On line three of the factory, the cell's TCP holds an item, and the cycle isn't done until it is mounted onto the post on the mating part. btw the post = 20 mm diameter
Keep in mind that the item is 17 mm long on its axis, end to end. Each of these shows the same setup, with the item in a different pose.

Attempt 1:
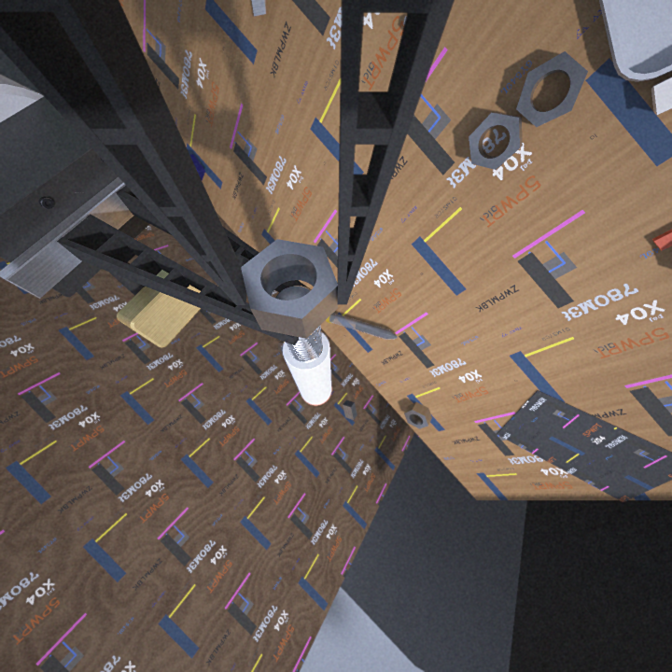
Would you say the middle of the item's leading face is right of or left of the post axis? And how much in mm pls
0.1 mm left
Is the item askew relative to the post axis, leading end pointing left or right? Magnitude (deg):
0°
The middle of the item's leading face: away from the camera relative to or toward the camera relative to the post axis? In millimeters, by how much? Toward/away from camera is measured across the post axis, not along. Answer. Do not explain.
0.2 mm away
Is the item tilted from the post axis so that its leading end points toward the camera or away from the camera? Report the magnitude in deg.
0°
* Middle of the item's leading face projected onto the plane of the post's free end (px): x=295, y=303
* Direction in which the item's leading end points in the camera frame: [-0.01, 0.41, 0.91]

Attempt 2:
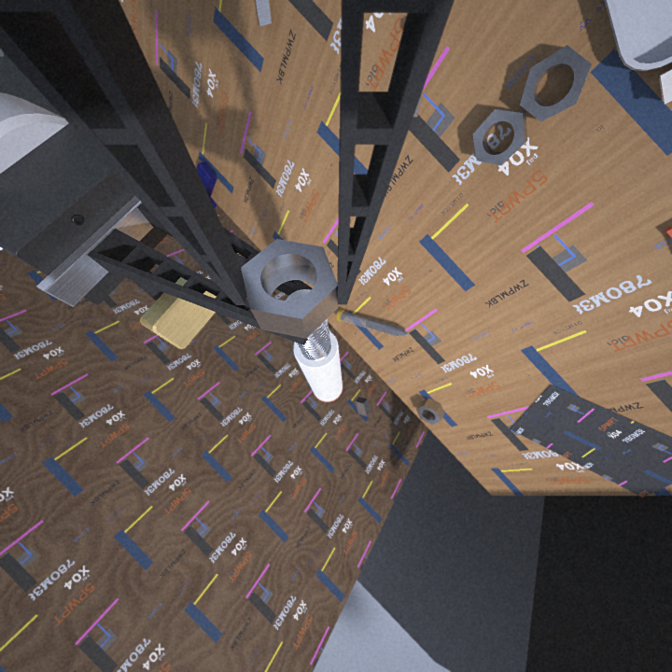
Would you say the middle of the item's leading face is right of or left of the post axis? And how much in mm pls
2.9 mm left
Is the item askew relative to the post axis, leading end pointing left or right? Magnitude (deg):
3° left
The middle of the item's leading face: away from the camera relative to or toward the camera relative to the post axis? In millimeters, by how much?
2.1 mm toward
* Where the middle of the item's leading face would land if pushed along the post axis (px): x=298, y=312
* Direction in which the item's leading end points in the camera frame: [0.00, 0.41, 0.91]
